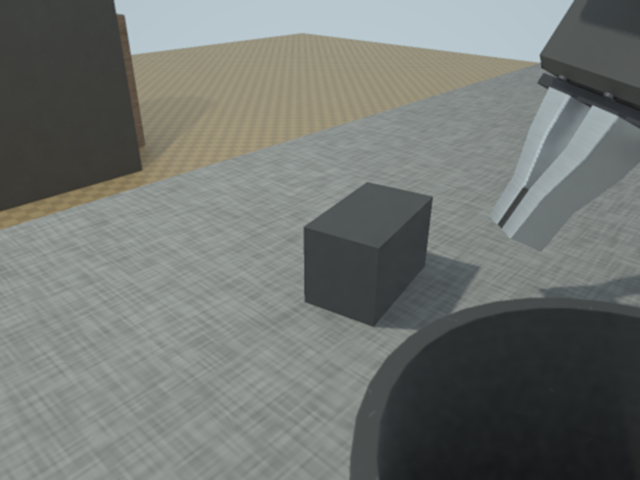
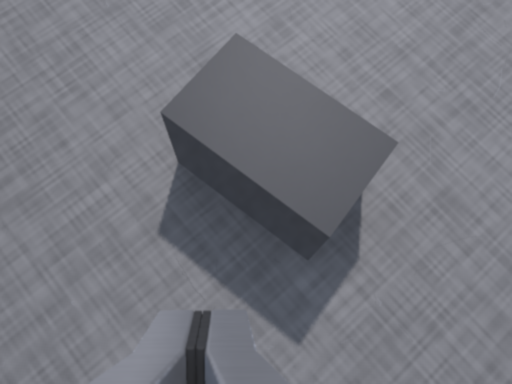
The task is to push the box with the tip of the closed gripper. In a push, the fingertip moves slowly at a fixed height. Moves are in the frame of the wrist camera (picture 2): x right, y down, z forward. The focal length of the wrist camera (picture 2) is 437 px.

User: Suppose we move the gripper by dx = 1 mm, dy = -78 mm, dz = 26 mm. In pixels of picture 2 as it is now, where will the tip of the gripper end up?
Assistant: (214, 84)

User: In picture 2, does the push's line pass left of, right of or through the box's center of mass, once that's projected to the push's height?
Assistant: Left of it

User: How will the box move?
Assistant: It slides, and turns clockwise by about 40° (seen from above).
